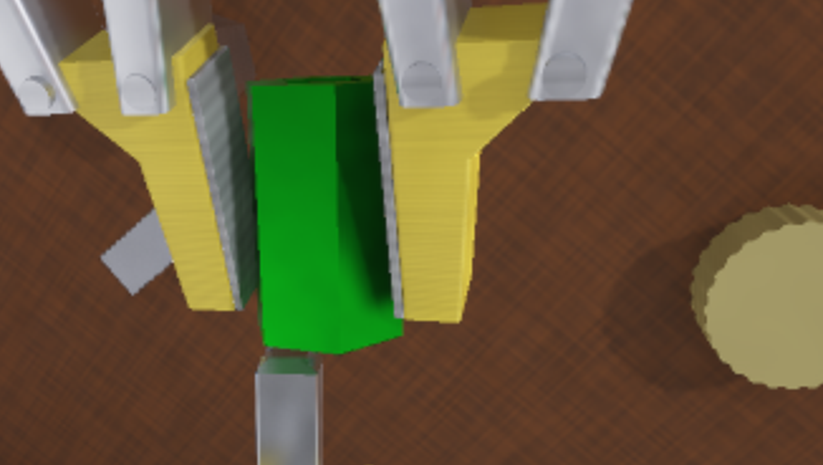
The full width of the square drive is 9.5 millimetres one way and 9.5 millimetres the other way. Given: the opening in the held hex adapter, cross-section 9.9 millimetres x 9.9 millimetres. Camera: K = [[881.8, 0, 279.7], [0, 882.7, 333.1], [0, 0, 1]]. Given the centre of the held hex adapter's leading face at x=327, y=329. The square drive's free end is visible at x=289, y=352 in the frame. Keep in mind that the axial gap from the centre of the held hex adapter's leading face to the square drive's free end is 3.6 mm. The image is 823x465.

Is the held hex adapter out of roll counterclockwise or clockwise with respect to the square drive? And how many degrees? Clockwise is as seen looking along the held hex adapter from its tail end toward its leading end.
Counterclockwise, 12°
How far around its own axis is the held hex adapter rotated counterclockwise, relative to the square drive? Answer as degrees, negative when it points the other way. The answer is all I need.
12
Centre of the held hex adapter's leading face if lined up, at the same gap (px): x=289, y=329
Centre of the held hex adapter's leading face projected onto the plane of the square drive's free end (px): x=327, y=352
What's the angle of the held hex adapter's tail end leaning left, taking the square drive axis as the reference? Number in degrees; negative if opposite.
1
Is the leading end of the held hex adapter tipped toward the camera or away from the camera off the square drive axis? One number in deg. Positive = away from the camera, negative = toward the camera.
4
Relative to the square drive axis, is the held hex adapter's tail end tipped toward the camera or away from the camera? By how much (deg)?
Toward, 4°
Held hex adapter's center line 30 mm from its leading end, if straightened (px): x=328, y=123
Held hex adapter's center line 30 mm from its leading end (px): x=322, y=125
